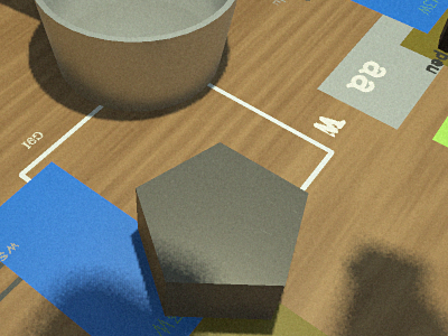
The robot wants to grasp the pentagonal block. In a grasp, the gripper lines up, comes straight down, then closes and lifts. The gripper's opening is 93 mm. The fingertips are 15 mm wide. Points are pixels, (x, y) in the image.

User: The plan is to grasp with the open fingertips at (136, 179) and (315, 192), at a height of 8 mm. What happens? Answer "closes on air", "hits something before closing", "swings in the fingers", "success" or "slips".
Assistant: slips
